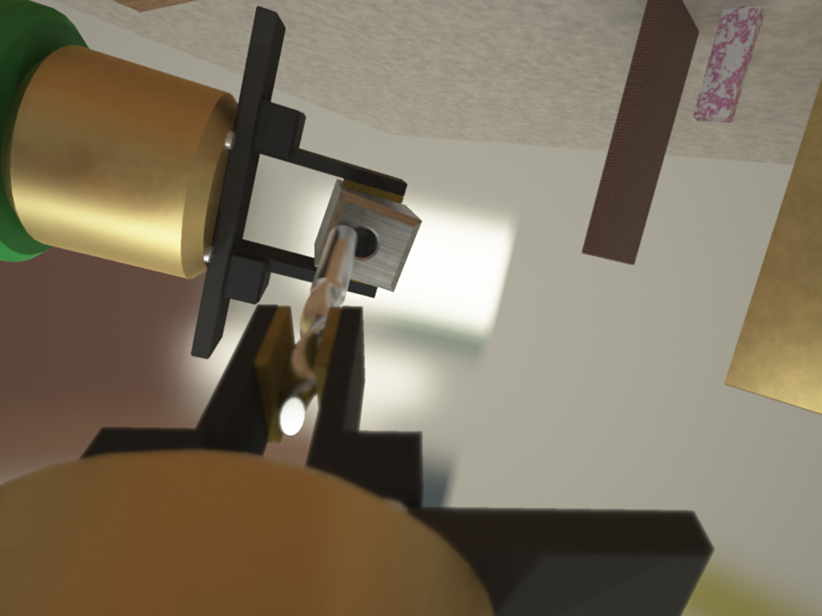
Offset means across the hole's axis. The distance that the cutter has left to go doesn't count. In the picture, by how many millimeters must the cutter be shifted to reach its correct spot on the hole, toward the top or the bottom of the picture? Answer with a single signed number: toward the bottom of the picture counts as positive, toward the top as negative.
+2 mm
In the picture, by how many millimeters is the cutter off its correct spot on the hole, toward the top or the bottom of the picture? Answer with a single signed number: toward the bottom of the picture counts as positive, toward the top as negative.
-2 mm
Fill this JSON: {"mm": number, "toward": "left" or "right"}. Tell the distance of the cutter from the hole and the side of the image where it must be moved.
{"mm": 5, "toward": "right"}
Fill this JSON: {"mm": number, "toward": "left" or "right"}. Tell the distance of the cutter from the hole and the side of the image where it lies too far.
{"mm": 5, "toward": "left"}
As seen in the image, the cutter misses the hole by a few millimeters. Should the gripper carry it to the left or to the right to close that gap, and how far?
To the right, 5 mm
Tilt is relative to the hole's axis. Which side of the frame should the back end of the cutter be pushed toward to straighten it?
Right
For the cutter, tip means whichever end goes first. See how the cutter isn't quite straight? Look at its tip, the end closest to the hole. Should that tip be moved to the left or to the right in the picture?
Left
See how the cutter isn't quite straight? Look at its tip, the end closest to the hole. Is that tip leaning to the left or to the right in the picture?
Right
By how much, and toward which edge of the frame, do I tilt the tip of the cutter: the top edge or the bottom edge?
11.2° toward the bottom edge
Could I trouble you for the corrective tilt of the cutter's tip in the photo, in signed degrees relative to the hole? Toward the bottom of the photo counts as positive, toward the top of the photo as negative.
+11.2°
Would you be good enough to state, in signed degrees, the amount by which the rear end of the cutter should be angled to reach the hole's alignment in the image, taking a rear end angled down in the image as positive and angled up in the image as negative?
-11.2°
